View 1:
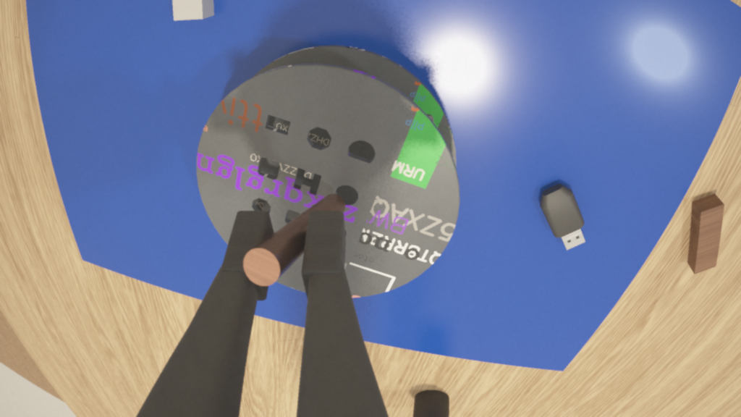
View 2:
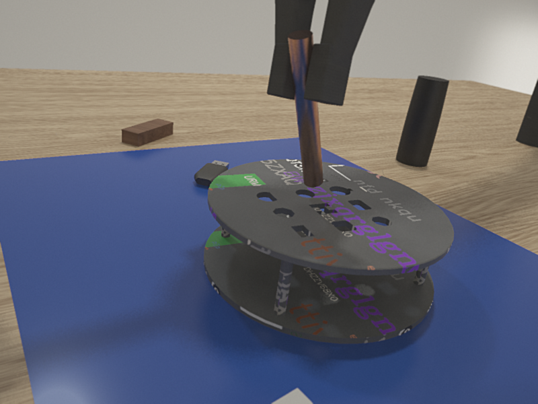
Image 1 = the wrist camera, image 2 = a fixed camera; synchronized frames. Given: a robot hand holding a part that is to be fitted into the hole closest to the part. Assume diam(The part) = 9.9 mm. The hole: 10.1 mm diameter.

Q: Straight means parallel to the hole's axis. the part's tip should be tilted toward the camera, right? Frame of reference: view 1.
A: yes

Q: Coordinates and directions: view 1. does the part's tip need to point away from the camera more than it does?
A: no

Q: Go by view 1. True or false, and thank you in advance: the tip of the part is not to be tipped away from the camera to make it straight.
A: True

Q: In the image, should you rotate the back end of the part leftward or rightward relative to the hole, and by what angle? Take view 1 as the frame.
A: Rightward, 9°

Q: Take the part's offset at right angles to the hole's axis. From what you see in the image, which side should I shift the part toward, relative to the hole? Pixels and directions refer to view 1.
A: The right

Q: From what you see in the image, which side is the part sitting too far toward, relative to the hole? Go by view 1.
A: The left
